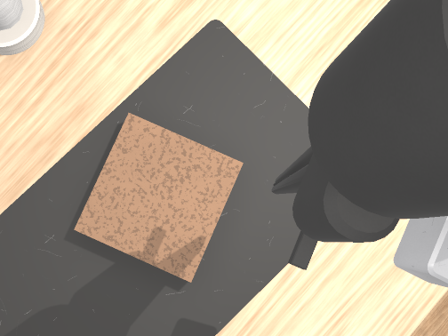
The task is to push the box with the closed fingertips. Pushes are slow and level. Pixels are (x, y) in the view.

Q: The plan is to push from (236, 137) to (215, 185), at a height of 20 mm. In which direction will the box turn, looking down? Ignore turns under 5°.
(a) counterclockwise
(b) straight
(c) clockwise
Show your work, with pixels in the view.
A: In the view, it goes mostly down.
The center of mass is at (159, 197).
The push's line passes right of the center of mass.
Pushing down, right of the center of mass, turns it clockwise.
Answer: c
